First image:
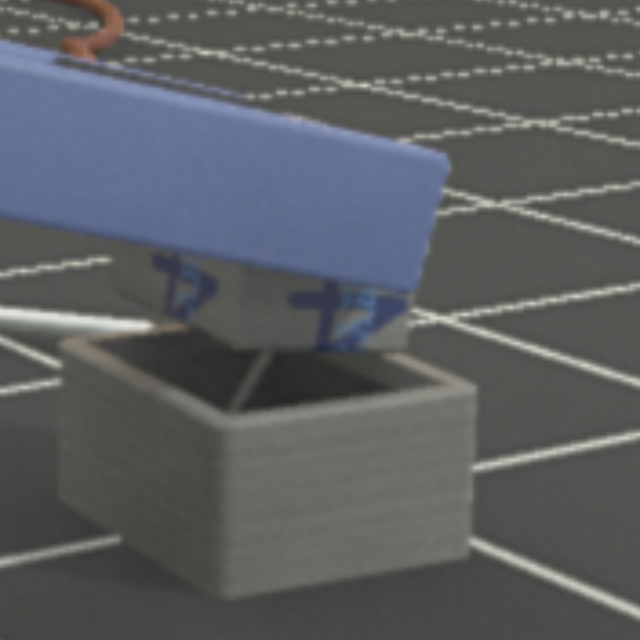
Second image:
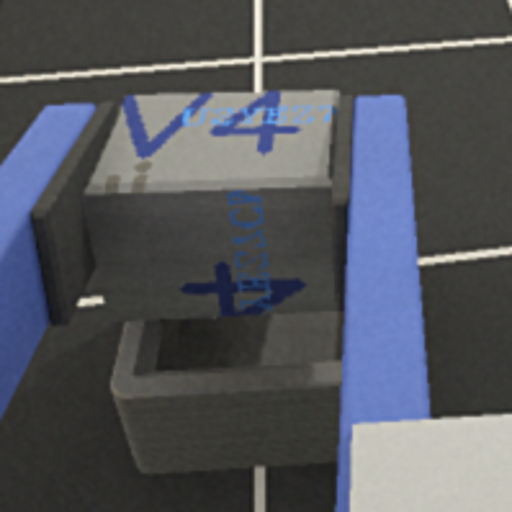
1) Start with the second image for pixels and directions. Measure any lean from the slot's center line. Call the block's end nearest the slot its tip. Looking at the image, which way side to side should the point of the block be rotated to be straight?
Right

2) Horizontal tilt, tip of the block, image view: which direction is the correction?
Right

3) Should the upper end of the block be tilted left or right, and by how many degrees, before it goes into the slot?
Left, 2 degrees

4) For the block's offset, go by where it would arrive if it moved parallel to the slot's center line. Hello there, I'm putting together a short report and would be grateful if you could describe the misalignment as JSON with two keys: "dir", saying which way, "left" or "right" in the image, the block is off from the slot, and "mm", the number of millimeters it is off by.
{"dir": "left", "mm": 4.7}

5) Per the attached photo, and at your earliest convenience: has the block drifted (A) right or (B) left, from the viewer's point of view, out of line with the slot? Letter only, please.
B

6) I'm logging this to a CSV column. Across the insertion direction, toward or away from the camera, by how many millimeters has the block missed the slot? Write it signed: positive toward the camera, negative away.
-2.7

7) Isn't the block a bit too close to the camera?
No

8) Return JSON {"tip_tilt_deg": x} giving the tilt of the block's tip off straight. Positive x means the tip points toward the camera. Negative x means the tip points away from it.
{"tip_tilt_deg": 9}

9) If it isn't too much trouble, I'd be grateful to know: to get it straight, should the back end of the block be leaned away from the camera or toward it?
Toward

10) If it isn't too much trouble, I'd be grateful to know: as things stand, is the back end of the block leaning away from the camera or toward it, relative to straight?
Away
